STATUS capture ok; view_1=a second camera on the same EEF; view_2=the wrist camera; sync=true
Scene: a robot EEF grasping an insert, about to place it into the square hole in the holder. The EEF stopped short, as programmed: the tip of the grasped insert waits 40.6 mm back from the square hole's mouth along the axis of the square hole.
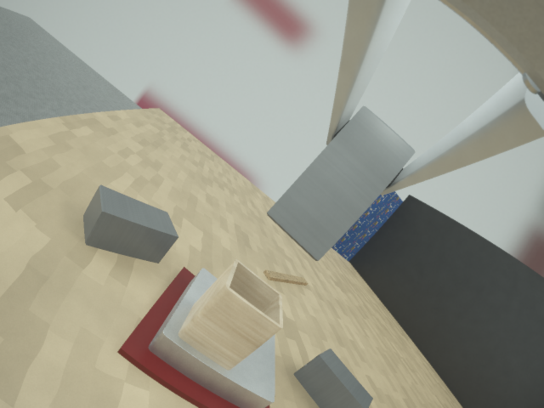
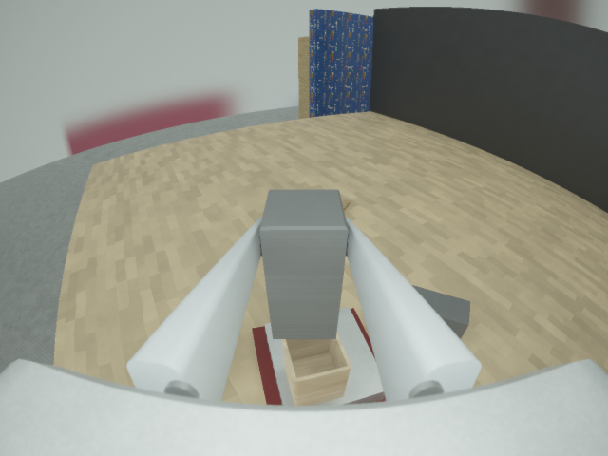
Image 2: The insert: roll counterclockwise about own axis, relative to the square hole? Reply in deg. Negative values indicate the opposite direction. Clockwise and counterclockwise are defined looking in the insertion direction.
-15
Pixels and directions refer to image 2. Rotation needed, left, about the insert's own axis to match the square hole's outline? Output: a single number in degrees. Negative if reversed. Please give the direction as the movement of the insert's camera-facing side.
-15
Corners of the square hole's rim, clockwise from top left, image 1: (238, 261), (279, 294), (279, 324), (229, 287)
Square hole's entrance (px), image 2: (315, 351)
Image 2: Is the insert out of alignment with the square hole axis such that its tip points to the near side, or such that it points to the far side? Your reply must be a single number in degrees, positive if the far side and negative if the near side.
0
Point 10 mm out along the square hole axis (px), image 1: (268, 280)
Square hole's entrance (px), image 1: (257, 291)
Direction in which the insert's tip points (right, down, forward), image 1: [-0.66, 0.74, 0.14]
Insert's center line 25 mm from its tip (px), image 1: (326, 200)
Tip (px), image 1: (295, 234)
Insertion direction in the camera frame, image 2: [0.00, 0.83, 0.55]
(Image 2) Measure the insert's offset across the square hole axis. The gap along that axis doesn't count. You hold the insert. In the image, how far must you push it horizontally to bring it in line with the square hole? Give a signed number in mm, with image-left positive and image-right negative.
-7.3 mm
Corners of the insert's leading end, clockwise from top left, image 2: (278, 296), (330, 296), (333, 338), (274, 338)
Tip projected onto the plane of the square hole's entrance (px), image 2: (304, 353)
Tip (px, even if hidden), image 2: (304, 316)
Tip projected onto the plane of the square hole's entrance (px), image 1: (247, 283)
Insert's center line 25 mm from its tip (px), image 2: (304, 286)
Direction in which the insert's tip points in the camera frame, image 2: [0.00, 0.83, 0.55]
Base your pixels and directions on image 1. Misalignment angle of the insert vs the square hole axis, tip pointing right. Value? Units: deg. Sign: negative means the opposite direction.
0
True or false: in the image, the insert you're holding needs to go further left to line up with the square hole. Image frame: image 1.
False
